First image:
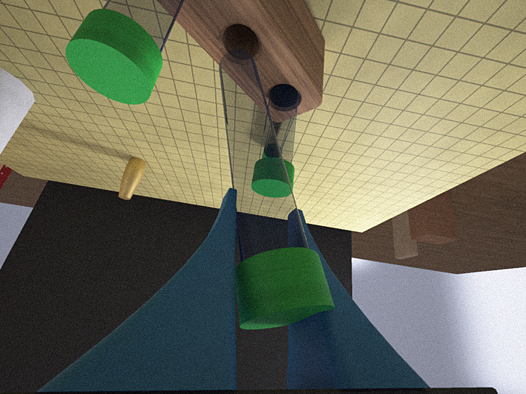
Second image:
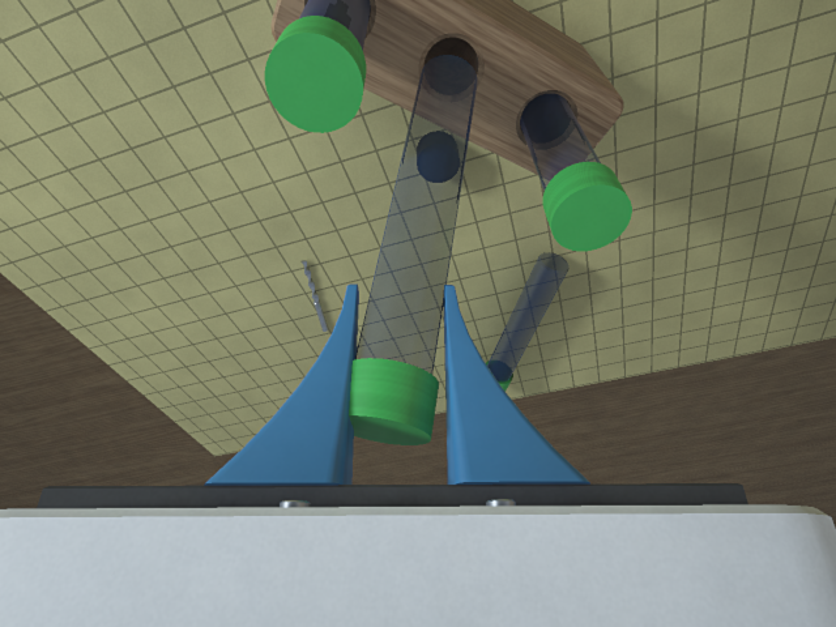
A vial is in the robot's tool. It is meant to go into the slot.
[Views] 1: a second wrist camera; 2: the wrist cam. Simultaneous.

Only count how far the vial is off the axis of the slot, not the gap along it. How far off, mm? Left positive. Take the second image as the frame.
1.3 mm
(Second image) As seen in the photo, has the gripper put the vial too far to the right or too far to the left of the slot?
It has put it too far to the left.
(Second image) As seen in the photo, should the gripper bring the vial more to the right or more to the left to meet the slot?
It should bring it more to the right.
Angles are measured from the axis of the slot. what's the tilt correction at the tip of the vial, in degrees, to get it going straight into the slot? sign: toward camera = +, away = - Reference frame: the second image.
-16°
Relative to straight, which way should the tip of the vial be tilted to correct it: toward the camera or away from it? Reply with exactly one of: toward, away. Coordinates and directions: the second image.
away
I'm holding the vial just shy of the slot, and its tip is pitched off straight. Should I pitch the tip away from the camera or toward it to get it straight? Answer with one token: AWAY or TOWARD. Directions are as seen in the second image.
AWAY
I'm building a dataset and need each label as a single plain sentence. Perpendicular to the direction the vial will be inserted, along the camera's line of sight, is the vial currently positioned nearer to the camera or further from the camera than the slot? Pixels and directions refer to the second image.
It is positioned nearer to the camera.
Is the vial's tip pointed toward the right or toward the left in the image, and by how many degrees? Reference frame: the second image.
Toward the right, 13°
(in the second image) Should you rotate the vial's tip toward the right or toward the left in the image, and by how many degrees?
Toward the left, 13°
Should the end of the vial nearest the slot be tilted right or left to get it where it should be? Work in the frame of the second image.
left
